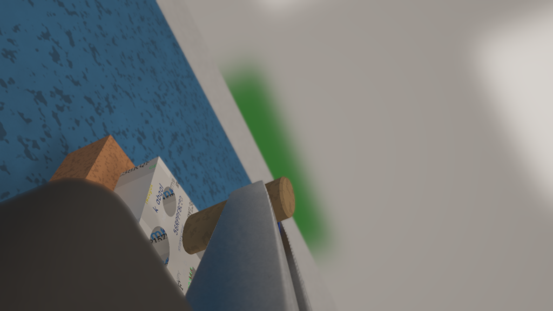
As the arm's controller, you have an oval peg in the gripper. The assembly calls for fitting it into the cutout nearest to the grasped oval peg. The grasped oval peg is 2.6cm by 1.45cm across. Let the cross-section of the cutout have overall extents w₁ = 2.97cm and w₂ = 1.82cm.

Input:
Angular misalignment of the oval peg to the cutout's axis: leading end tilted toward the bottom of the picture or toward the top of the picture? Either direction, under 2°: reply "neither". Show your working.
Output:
Leading end at (191, 234)
50 mm back along its center line: (274, 201)
If it were straight, that would be at (278, 198)
The difference has a component of 1.1 px toward the bottom of the picture
At about 2.04 px/mm, that's 1.1 / 2.04 = 0.5 mm
Its tail end leans asin(0.5 / 50) = 1° that way, so its leading end points toward the top of the picture
Answer: neither

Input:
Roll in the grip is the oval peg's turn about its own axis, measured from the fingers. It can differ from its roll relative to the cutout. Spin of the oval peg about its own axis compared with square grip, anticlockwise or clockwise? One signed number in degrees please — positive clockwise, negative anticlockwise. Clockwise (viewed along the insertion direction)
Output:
-11

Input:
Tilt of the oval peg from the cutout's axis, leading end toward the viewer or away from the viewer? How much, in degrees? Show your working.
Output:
If it were straight, the oval peg would be seen about 67° from end-on
It's seen about 56° from end-on
Its tail end leans 67 - 56 = 11° toward the viewer, so its leading end points away from the viewer
Answer: Away, 11°

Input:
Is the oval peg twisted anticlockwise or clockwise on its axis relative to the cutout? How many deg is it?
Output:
Clockwise, 1°

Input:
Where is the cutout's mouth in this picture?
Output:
(159, 248)

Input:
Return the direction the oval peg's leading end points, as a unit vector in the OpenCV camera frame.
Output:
[-0.87, 0.38, 0.31]

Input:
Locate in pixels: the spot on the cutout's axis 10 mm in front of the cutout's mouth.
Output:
(176, 241)

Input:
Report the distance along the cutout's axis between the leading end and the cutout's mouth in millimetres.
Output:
18.8 mm

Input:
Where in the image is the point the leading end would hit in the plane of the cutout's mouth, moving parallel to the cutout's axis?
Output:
(159, 247)
